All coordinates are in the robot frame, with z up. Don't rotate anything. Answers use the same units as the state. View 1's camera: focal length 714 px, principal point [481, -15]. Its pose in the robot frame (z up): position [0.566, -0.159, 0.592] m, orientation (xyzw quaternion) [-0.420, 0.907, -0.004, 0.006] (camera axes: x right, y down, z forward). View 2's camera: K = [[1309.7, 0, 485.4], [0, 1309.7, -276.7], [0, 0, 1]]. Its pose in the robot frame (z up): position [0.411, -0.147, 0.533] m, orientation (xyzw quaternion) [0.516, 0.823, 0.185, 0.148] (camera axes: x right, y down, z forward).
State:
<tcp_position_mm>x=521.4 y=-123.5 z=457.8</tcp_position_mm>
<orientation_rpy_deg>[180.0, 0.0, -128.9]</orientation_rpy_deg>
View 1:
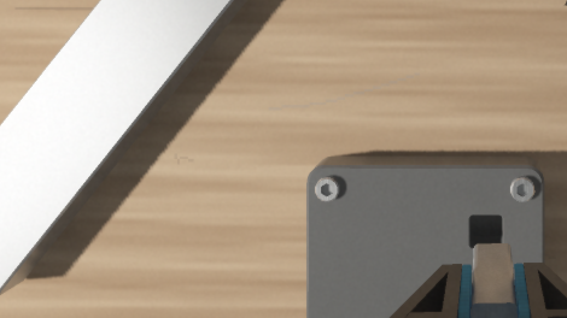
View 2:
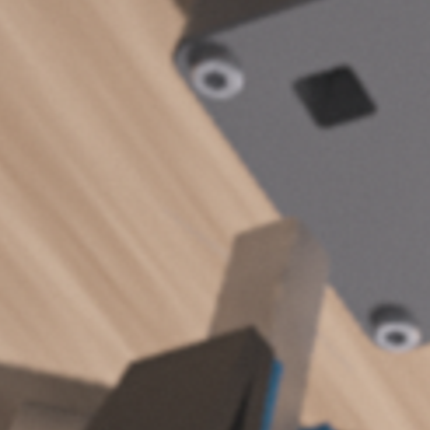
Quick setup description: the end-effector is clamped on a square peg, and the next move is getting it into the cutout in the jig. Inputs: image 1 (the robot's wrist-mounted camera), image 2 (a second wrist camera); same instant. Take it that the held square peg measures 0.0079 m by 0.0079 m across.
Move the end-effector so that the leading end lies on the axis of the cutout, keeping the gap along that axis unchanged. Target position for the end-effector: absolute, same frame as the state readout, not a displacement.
x=521.4 y=-121.7 z=457.8
